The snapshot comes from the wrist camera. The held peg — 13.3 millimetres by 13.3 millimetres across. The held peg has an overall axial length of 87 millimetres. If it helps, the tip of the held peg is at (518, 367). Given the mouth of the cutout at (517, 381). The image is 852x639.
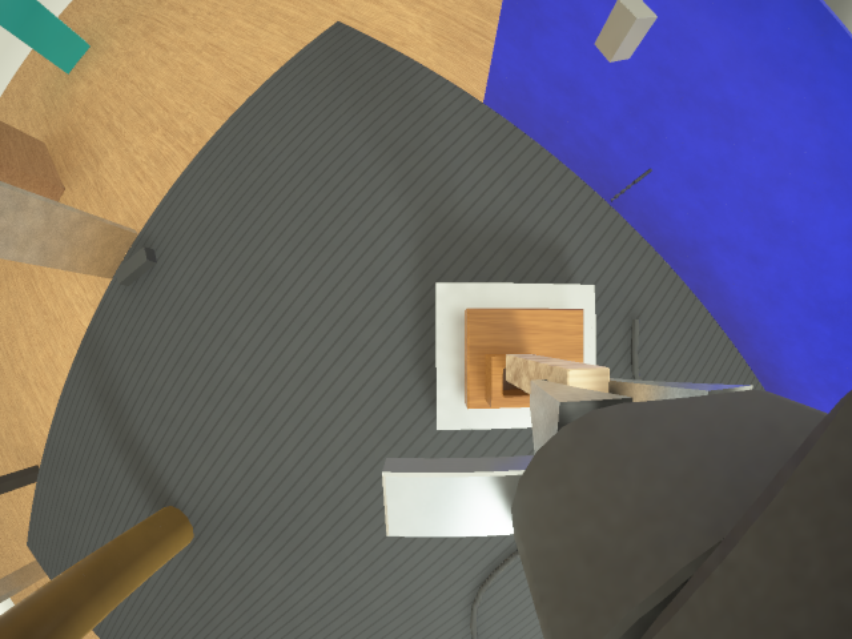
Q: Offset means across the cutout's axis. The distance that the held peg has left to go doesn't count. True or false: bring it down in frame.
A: True
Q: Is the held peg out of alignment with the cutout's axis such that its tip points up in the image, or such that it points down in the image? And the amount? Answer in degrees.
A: 0 deg
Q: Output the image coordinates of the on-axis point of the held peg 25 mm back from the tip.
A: (531, 371)
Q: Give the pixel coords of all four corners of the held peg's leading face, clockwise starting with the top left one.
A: (506, 355), (530, 354), (530, 379), (506, 379)
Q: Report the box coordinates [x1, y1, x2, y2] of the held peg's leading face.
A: [506, 354, 530, 379]
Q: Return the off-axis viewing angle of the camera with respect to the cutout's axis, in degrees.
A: 14
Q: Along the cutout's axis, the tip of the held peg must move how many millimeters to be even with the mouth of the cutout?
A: Can't tell exactly when looking along the axis: about 2 to 23 mm. A look from the side would settle it.
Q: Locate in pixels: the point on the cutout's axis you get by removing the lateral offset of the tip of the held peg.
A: (519, 383)
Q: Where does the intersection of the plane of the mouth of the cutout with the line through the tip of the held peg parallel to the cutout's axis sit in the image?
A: (516, 366)
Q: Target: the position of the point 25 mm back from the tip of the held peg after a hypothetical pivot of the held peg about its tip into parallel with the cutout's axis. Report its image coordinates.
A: (530, 371)
